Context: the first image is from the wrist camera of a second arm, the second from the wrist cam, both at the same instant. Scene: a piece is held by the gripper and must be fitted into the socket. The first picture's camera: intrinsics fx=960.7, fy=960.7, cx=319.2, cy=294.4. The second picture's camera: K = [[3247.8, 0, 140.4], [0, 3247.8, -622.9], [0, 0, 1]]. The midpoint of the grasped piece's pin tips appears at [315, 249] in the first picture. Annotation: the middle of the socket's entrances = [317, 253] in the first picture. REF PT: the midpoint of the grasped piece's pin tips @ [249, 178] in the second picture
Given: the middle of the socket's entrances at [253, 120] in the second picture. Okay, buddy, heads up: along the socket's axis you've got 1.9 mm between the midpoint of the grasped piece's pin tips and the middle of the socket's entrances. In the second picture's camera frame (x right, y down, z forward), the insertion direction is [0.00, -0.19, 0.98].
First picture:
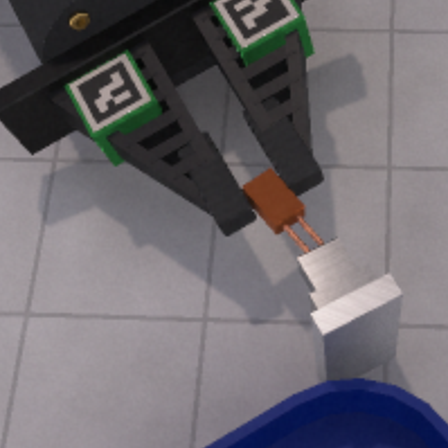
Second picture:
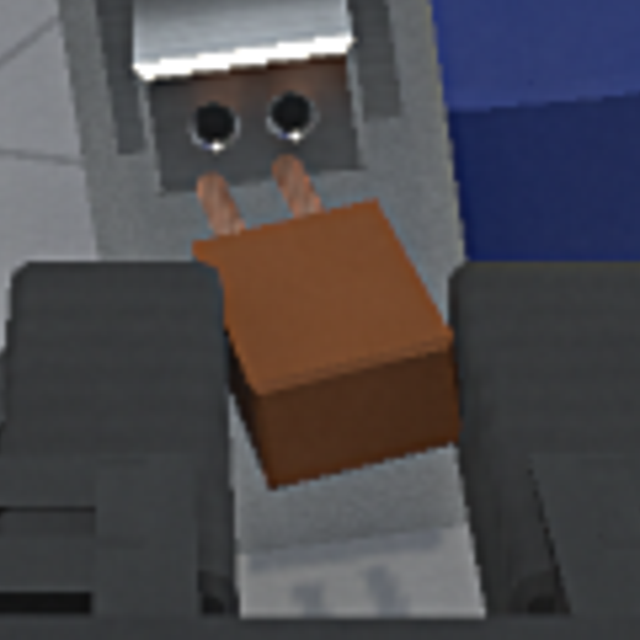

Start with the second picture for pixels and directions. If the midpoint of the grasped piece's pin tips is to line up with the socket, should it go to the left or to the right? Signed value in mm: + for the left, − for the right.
-0.4

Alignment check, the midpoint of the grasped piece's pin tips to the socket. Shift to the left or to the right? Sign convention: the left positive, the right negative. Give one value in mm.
-0.4

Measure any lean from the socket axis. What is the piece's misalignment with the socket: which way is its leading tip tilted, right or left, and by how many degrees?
Left, 10 degrees

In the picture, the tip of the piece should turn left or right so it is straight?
right

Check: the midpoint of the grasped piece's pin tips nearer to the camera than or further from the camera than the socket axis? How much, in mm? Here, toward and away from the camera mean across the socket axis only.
1.9 mm further

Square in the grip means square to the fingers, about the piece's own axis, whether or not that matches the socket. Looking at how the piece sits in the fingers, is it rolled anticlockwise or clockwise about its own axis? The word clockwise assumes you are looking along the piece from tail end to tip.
anticlockwise

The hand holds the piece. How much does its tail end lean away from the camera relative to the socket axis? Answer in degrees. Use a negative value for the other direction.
0

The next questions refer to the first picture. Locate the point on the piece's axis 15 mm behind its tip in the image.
[274, 202]

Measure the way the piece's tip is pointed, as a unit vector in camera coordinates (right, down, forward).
[0.61, 0.71, -0.35]

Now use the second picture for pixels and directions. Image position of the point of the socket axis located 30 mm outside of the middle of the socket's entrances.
[281, 469]

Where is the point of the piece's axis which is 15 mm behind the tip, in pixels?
[323, 334]

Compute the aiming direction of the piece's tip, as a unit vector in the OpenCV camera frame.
[-0.17, -0.18, 0.97]

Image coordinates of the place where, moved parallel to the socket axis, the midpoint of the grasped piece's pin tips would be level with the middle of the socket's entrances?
[247, 160]

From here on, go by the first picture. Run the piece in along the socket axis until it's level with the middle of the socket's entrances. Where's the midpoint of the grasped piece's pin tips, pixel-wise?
[319, 255]
